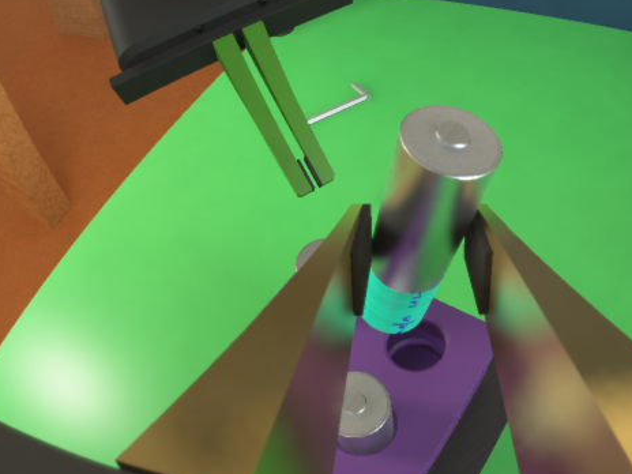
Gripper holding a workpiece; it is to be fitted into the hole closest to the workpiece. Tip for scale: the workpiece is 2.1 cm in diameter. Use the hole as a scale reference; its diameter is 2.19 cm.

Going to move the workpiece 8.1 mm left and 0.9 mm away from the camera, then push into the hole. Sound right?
No. That move goes the wrong way. Swing the workpiece's tail end 11° left, pivoting on its bottom. Move the workpiece 8.1 mm right and 0.9 mm away from the camera. Then push it straight in.
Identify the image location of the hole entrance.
(416, 342)
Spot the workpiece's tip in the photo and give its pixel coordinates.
(391, 303)
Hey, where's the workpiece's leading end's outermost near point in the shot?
(391, 333)
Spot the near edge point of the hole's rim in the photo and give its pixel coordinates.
(416, 369)
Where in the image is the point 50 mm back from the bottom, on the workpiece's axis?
(429, 202)
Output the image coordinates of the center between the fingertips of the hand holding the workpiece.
(418, 230)
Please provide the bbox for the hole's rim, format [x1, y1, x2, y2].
[386, 316, 446, 369]
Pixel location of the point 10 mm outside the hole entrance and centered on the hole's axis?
(416, 331)
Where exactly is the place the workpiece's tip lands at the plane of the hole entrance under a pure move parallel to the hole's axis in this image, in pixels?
(393, 344)
